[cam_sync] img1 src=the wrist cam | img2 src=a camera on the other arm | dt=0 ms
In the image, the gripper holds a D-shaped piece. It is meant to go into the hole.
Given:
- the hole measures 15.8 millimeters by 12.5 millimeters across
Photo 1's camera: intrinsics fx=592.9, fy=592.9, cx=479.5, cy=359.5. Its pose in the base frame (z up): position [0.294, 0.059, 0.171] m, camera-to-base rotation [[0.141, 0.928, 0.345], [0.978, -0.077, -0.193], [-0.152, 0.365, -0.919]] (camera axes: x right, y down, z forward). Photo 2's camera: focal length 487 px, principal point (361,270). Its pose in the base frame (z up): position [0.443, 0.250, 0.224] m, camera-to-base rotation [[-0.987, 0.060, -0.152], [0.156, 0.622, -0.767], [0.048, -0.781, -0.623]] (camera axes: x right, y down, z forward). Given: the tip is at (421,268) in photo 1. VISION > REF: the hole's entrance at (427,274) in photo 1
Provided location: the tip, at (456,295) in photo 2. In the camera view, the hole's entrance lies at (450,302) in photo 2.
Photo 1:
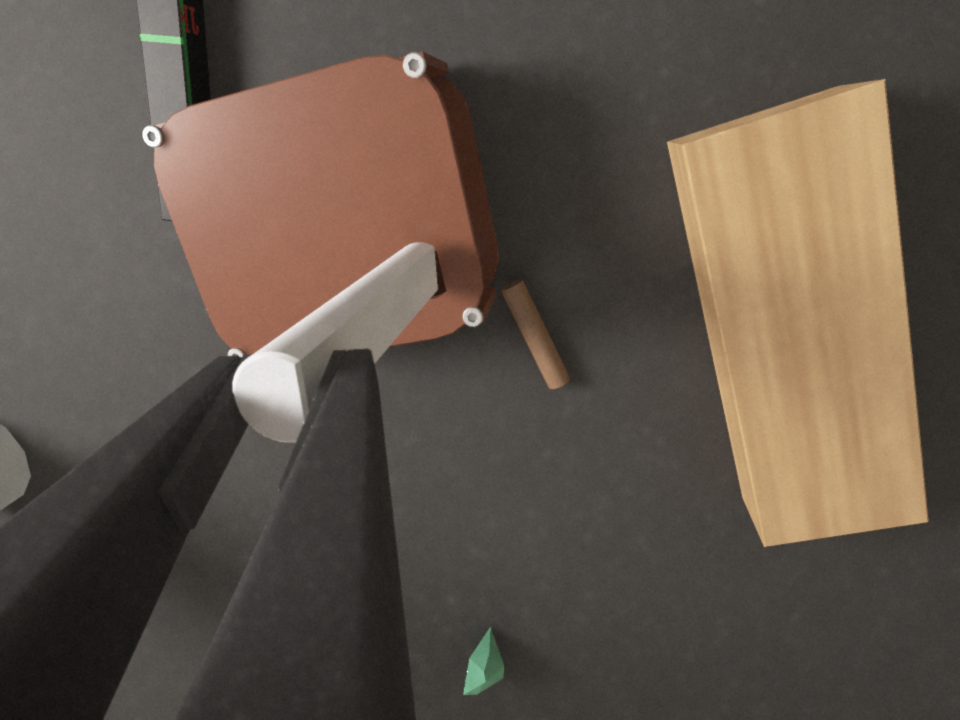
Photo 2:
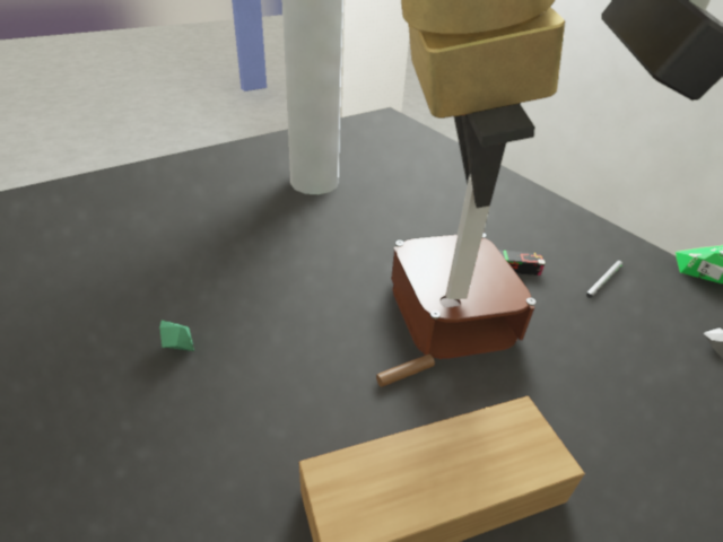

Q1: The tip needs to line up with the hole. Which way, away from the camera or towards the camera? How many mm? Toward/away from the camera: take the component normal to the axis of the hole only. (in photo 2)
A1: Towards, 1.2 mm
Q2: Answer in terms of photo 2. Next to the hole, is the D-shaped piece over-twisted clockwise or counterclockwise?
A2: clockwise
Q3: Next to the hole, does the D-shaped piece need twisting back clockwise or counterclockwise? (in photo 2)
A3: counterclockwise
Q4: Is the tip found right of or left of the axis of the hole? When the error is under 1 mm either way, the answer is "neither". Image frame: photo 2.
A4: Right
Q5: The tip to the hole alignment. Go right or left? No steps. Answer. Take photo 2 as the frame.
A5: Left
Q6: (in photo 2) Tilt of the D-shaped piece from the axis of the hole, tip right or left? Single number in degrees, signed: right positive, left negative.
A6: 0
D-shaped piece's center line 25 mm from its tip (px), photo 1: (398,289)
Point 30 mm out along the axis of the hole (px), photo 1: (400,301)
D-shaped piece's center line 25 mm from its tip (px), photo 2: (462,267)
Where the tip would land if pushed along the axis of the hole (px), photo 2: (454,301)
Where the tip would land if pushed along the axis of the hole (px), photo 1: (426,264)
